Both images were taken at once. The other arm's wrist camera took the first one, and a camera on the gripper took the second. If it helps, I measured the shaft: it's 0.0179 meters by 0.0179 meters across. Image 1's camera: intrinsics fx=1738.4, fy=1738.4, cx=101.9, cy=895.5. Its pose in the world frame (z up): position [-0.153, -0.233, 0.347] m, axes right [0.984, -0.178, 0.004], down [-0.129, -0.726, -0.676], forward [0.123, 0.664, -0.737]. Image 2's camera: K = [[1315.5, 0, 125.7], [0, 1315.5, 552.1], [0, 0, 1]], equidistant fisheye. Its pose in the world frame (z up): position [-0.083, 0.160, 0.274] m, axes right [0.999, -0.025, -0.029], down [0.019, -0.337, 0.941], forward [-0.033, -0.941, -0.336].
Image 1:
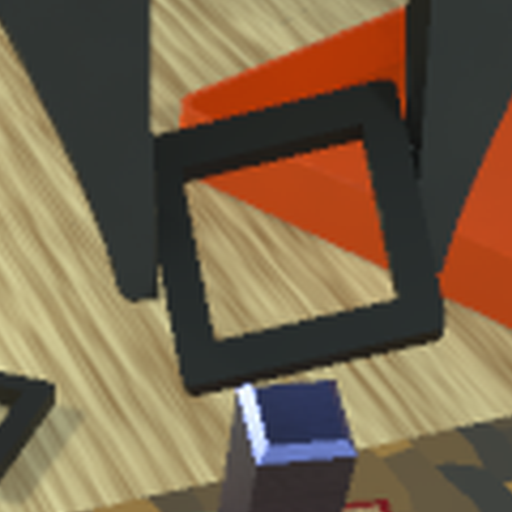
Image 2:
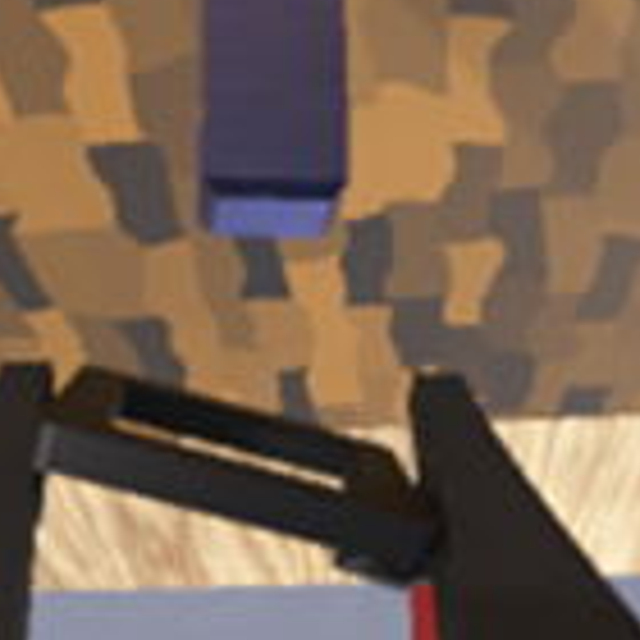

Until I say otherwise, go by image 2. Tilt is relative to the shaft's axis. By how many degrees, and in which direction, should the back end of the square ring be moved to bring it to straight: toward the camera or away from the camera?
21°, toward the camera

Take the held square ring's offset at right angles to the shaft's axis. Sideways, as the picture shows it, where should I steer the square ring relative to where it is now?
Further right

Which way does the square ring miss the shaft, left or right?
left

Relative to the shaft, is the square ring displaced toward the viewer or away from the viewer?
Toward the viewer
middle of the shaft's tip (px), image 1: (298, 412)
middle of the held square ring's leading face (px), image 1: (289, 246)
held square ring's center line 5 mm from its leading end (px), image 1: (288, 232)
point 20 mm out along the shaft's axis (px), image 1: (316, 326)
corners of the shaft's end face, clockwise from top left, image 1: (251, 386), (328, 380), (346, 439), (267, 446)
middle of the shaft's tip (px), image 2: (270, 218)
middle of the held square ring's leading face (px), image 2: (241, 433)
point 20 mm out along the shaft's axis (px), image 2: (269, 373)
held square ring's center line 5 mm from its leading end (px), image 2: (229, 474)
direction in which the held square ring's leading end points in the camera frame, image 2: [0.25, -0.93, -0.28]
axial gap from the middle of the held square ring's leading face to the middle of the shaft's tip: 29.1 mm
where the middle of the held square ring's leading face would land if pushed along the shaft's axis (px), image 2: (243, 194)
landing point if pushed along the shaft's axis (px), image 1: (266, 378)

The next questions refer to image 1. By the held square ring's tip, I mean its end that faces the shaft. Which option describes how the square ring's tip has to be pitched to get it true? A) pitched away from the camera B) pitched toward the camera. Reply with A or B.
B

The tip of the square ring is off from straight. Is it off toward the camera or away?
away
